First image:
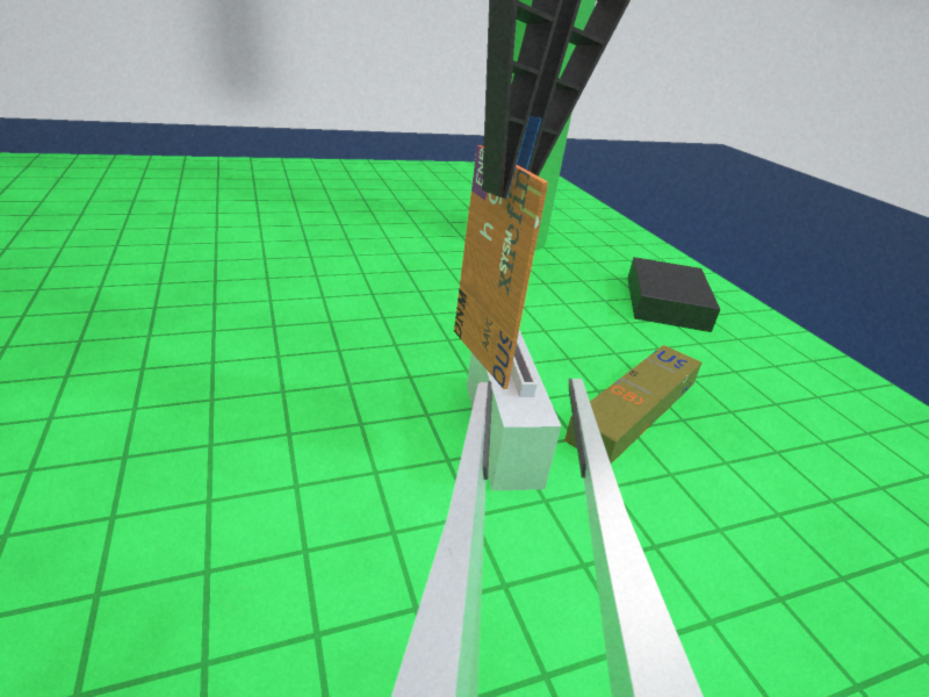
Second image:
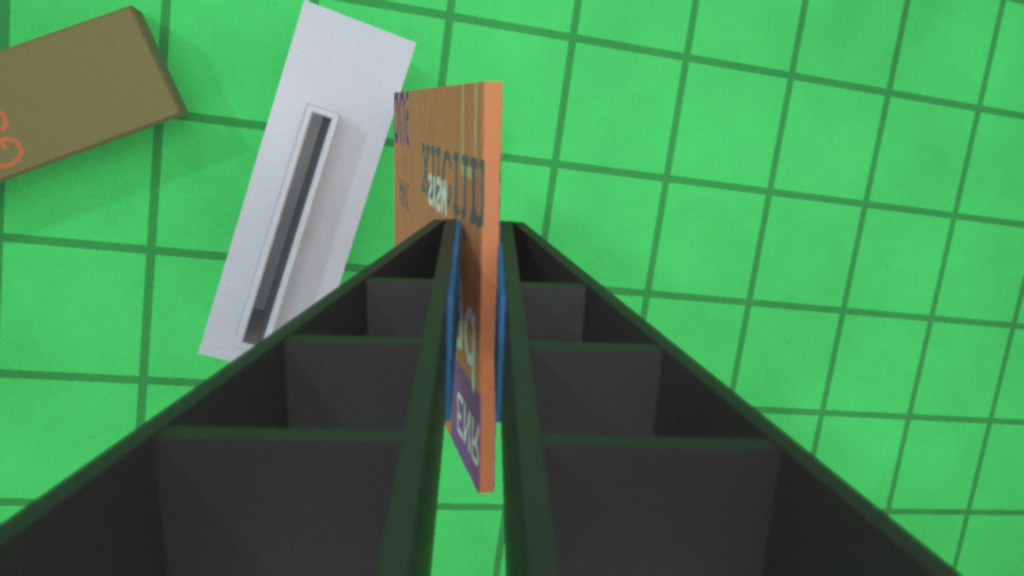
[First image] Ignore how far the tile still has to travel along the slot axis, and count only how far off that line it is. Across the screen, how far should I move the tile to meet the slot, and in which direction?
18.2 mm to the right
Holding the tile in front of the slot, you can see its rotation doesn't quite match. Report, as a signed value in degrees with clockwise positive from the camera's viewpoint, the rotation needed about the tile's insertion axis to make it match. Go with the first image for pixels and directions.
+18 degrees
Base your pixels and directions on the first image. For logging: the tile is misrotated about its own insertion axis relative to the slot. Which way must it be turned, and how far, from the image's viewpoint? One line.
clockwise 18 degrees
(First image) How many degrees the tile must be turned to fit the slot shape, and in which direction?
18° clockwise
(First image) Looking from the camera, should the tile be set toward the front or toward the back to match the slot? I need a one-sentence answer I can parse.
It should be set toward the back.
